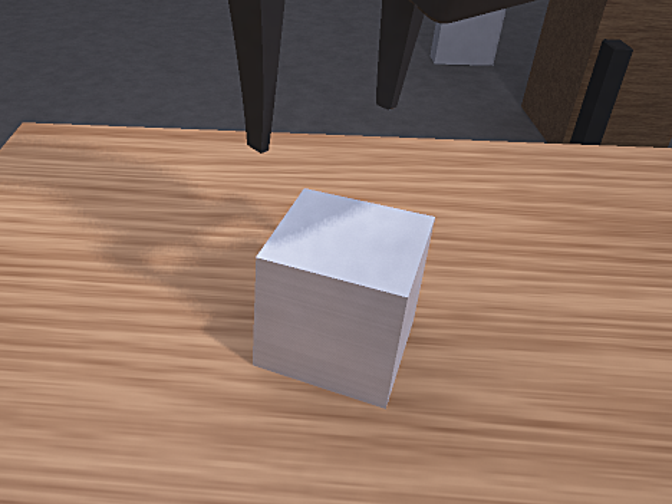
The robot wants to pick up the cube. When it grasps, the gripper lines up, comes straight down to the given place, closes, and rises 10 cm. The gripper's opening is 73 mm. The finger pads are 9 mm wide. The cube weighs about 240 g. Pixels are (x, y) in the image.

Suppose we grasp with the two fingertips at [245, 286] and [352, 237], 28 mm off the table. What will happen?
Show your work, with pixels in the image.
Way in: clear.
The fingers overlap it by 36 mm from their tips.
They meet a corner or a slope.
That's too steep for friction to hold.
Answer: It slips out as the fingers close.
